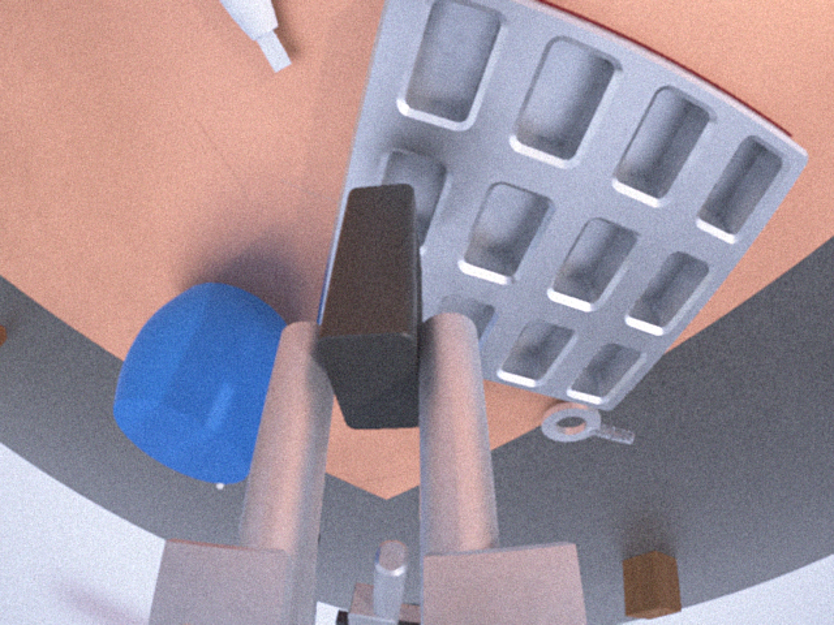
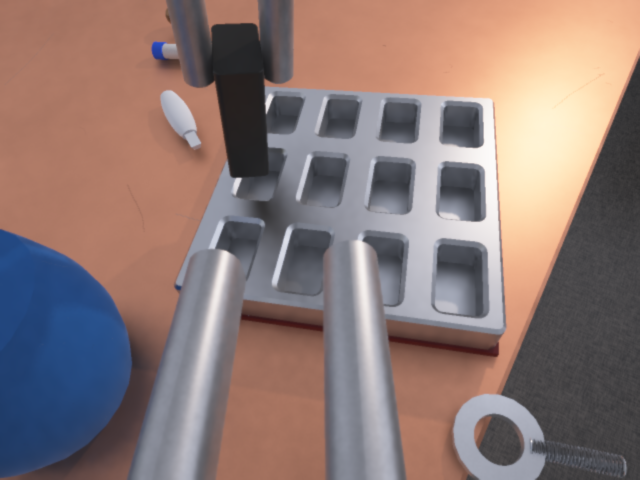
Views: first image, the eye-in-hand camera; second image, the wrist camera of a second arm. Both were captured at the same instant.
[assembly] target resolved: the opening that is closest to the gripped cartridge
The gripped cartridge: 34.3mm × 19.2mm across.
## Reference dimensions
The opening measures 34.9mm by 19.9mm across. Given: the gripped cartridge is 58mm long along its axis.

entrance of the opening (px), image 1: [405, 205]
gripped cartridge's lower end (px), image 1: [387, 233]
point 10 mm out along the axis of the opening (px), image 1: [401, 221]
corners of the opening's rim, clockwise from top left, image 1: [389, 151], [450, 169], [420, 254], [366, 238]
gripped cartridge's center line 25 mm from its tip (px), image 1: [382, 287]
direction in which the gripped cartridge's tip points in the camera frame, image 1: [0.00, -0.70, 0.72]
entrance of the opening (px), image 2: [260, 172]
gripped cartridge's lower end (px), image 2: [247, 152]
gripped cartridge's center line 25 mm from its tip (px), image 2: [243, 113]
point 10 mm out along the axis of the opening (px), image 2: [256, 159]
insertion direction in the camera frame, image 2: [0.07, 0.57, 0.82]
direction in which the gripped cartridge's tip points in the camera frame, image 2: [-0.06, 0.56, 0.83]
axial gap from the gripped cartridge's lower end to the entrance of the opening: 16.0 mm
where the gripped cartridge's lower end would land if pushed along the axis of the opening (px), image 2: [253, 174]
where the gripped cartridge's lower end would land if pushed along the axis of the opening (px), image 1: [395, 207]
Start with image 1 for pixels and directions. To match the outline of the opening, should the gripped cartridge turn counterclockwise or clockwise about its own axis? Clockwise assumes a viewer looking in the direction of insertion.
clockwise
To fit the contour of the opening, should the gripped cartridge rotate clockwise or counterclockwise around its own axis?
clockwise
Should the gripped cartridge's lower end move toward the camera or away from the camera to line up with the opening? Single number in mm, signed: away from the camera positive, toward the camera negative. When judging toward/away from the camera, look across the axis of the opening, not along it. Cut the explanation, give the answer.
-1.8
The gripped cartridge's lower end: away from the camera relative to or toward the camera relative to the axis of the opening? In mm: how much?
1.8 mm away
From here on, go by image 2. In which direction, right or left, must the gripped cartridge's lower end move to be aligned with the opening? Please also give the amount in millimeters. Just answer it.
3.6 mm right
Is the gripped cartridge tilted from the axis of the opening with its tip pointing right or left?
left
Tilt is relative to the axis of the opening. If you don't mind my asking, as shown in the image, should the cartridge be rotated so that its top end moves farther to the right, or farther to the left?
Its top end should move 7° farther to the left.
